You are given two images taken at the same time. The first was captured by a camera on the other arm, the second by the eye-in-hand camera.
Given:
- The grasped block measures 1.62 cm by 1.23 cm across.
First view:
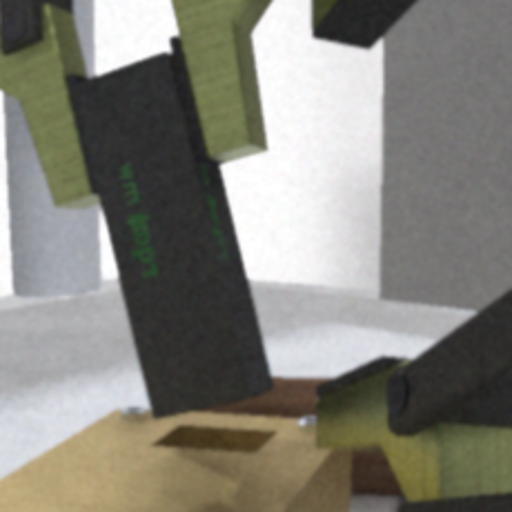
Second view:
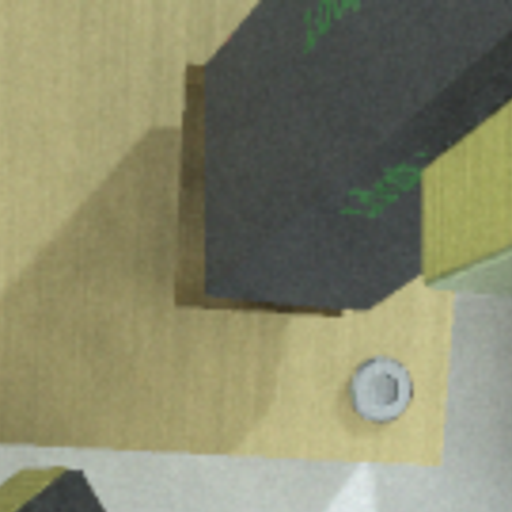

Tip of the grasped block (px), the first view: (215, 404)
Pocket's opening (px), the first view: (215, 438)
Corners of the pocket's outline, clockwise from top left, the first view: (150, 445), (179, 424), (277, 431), (255, 453)
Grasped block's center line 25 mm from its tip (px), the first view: (177, 249)
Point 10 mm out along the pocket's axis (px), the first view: (214, 376)
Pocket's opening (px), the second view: (266, 193)
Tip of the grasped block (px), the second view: (285, 191)
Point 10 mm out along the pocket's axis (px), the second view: (297, 189)
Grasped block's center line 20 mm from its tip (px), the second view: (388, 97)
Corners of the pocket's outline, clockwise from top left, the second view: (185, 63), (359, 79), (343, 317), (173, 306)
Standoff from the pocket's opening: 5 mm
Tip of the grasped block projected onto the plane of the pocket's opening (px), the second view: (268, 193)
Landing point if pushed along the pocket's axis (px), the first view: (215, 437)
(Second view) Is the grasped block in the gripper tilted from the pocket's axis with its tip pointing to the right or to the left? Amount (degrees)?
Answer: 7° left
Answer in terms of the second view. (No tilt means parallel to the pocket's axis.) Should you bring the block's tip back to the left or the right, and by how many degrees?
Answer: The right, 7°
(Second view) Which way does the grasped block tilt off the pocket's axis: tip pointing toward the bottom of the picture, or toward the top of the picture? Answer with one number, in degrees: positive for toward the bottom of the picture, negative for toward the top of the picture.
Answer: 15
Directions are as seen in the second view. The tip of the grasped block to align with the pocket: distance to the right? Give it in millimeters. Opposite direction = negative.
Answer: 0
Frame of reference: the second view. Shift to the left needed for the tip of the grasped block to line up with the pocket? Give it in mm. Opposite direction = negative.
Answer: 0
